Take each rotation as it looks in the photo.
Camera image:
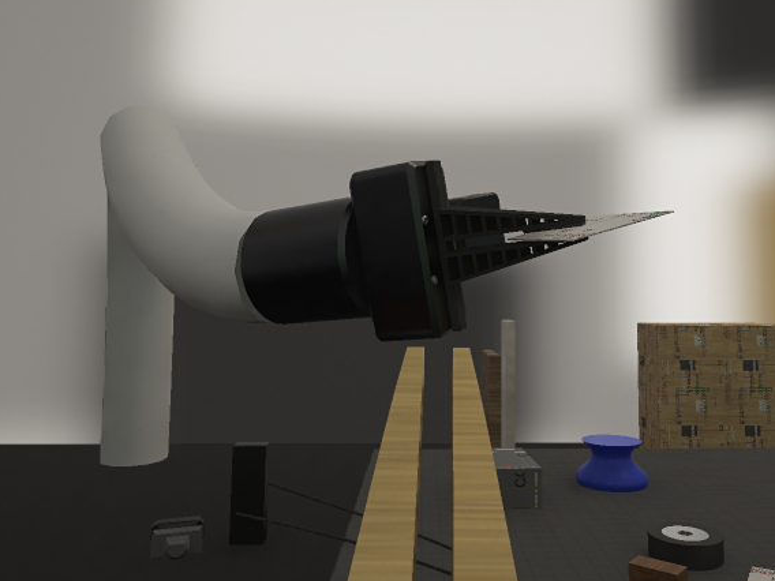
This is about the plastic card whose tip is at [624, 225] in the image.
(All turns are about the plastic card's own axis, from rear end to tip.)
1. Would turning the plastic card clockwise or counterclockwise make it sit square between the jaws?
Clockwise
